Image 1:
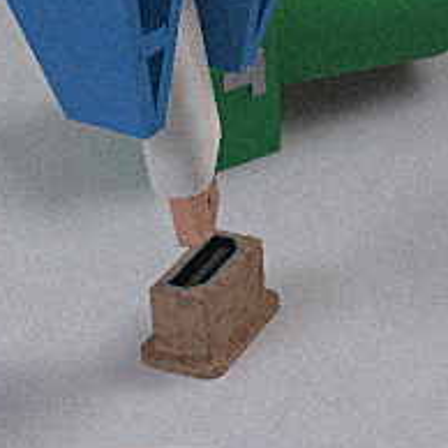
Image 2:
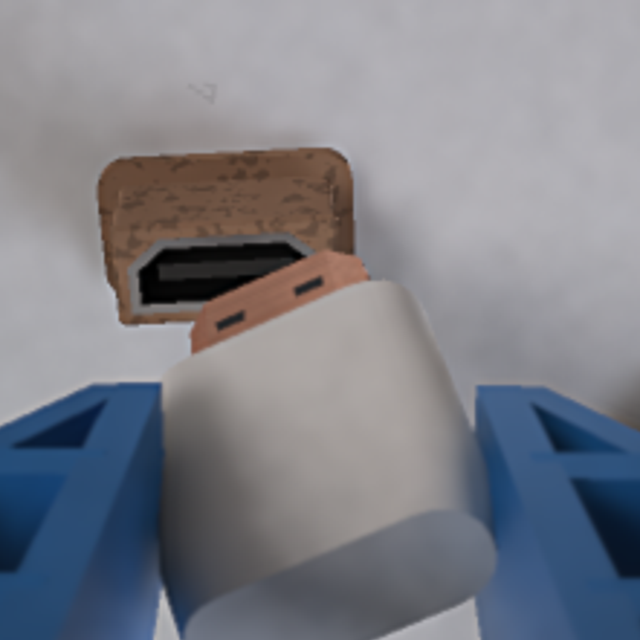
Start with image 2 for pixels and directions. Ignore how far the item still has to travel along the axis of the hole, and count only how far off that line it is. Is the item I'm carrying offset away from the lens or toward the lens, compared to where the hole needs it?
It's offset toward the lens.
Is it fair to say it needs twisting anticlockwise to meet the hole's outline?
No
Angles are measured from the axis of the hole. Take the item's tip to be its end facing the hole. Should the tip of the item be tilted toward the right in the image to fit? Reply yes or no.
yes
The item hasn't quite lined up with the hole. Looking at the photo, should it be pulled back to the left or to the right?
It should be pulled back to the left.
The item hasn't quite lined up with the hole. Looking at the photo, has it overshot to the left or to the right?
It has overshot to the right.
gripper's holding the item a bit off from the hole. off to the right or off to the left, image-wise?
to the right
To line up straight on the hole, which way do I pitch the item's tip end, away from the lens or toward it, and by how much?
Away from the lens, 5.2°
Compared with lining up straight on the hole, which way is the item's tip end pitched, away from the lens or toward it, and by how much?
Toward the lens, 5.2°
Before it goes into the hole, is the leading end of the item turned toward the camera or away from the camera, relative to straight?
toward
